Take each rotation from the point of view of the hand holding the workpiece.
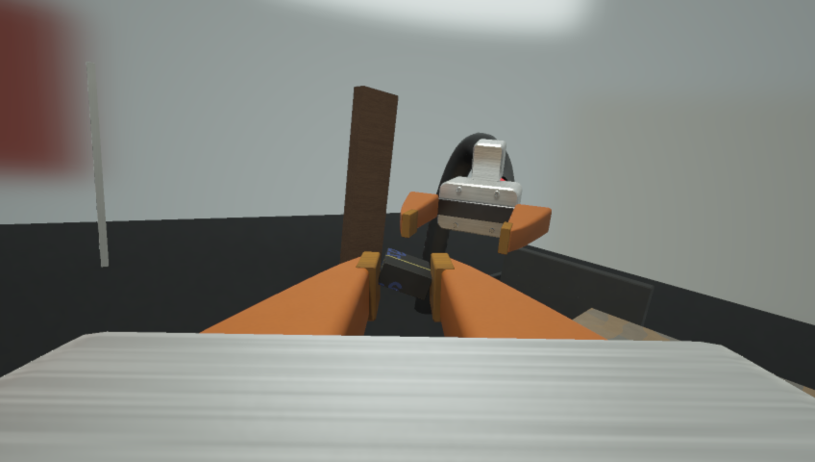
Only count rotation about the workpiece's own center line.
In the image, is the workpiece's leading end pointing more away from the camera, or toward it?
Away
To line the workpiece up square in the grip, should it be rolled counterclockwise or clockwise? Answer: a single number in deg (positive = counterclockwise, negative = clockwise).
19
